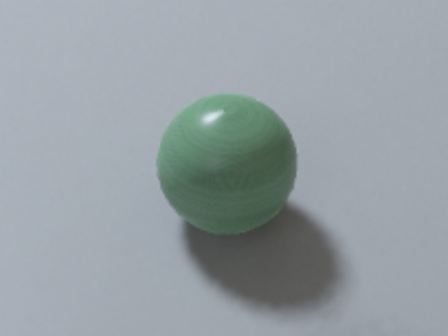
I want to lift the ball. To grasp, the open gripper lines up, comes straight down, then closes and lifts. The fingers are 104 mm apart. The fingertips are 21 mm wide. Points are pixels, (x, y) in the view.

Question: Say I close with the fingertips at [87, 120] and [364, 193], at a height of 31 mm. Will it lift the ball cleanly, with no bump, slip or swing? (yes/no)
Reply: yes
